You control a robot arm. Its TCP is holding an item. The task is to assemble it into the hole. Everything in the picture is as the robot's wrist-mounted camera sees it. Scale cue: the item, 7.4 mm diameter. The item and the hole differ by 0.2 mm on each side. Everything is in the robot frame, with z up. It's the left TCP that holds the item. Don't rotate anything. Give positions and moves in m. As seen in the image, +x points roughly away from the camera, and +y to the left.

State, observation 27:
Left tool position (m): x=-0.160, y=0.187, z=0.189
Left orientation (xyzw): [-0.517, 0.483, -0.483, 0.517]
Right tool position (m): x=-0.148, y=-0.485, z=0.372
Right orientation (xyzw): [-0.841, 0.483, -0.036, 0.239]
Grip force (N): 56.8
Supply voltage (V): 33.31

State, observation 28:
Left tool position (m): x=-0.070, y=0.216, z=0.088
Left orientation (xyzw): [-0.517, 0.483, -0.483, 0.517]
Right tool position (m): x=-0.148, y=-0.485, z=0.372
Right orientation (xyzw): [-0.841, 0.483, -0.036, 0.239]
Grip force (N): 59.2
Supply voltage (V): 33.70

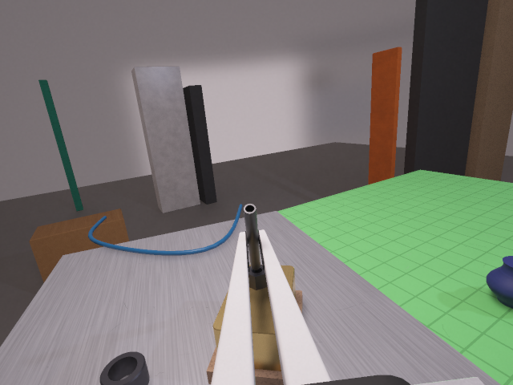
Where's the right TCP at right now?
x=-0.148, y=-0.485, z=0.372

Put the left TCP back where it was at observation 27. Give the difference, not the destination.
x=-0.090, y=-0.029, z=0.101

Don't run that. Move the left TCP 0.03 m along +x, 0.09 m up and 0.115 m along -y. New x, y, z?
x=-0.040, y=0.101, z=0.178
